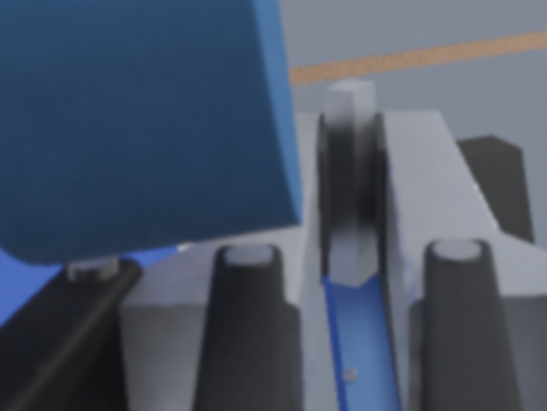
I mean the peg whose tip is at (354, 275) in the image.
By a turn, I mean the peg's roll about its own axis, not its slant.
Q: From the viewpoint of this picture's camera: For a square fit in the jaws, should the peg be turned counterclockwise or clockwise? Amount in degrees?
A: counterclockwise, 28°
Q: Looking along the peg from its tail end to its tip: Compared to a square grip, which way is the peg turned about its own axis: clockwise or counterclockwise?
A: clockwise
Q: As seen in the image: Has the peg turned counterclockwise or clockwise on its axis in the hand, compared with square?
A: clockwise
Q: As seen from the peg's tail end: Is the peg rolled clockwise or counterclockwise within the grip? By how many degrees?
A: clockwise, 28°
